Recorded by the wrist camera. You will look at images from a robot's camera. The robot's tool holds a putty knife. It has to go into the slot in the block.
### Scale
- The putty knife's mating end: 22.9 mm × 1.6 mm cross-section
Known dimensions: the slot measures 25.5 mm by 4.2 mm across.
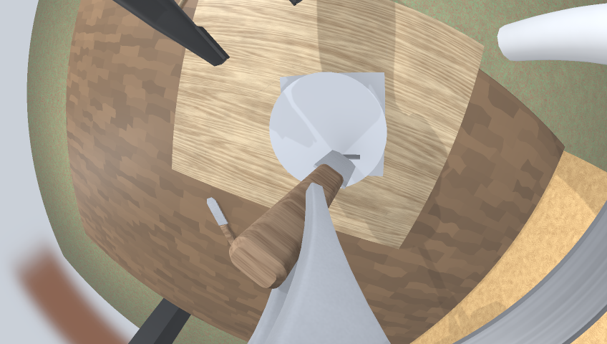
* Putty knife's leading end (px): (345, 157)
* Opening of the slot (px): (344, 156)
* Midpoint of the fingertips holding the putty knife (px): (303, 205)
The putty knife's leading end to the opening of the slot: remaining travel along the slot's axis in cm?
Can't tell exactly from this far: roughly 0.00 to 1.50 cm. A closer look would help.
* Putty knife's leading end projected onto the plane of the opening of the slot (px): (345, 156)
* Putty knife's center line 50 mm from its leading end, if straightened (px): (337, 180)
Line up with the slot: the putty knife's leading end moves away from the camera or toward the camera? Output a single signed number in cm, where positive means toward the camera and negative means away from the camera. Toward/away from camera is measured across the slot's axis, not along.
-0.05
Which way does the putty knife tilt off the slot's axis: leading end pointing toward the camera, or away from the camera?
Away
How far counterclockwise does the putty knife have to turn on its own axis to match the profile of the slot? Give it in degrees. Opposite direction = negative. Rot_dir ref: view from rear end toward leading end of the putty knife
34.5
